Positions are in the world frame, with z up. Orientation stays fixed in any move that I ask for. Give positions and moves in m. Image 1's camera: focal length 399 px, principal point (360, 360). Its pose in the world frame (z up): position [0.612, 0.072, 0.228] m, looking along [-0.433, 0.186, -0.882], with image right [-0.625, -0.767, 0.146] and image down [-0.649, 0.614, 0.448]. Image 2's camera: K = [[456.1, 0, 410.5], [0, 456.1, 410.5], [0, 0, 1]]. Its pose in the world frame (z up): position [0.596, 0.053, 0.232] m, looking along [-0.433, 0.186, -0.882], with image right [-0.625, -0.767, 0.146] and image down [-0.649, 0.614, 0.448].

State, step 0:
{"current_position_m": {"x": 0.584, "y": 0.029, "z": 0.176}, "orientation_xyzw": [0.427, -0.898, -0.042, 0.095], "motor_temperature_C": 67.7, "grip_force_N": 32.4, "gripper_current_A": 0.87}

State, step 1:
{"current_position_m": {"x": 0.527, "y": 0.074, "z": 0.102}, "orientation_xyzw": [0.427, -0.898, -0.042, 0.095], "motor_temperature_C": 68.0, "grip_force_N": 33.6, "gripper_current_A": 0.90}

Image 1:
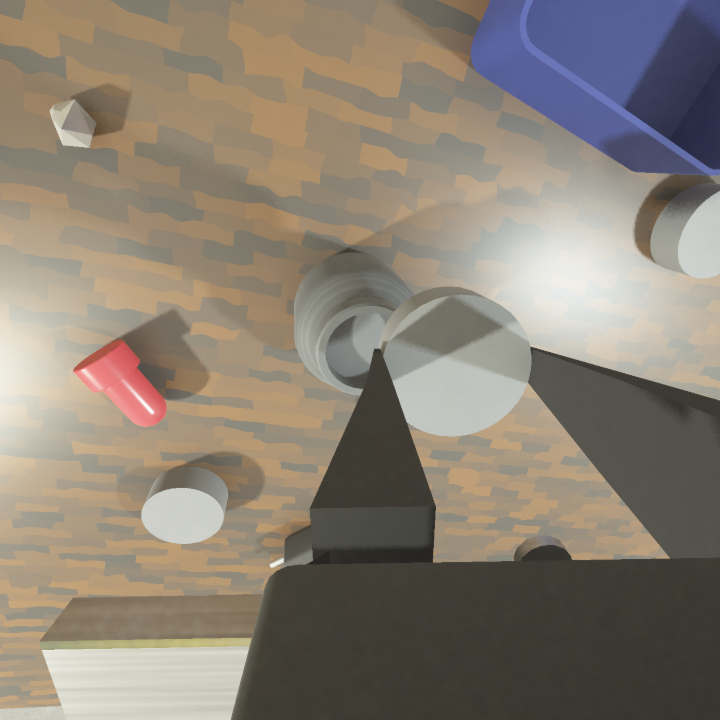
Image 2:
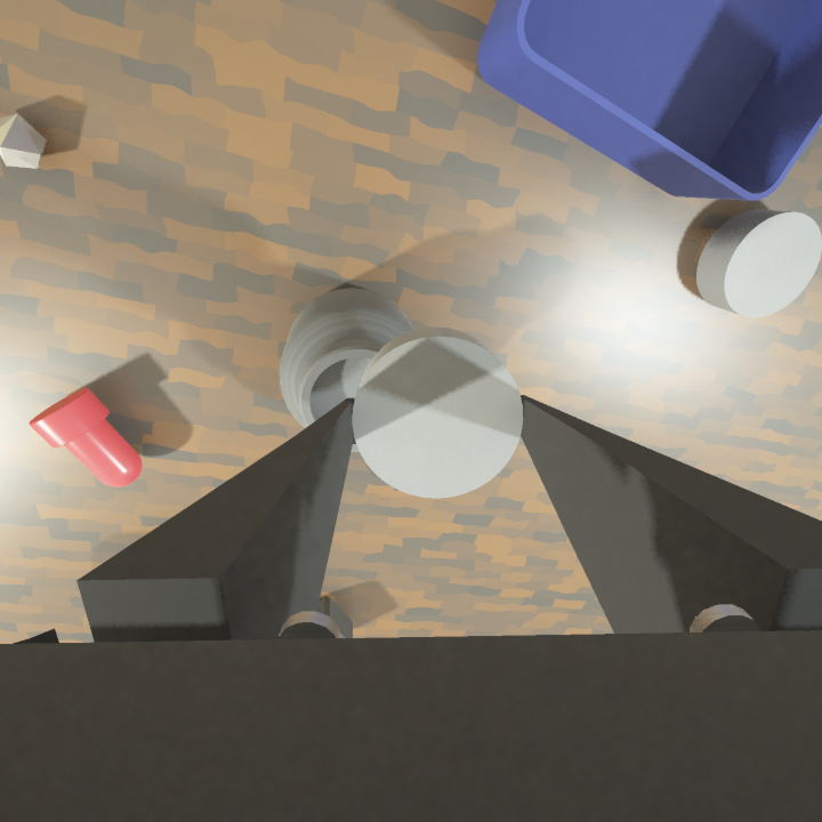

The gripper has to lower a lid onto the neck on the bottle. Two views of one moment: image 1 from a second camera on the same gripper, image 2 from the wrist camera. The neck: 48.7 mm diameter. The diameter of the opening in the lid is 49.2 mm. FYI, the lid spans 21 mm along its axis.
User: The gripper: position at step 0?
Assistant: {"x": 0.584, "y": 0.029, "z": 0.176}

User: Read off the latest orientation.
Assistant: [0.427, -0.898, -0.042, 0.095]
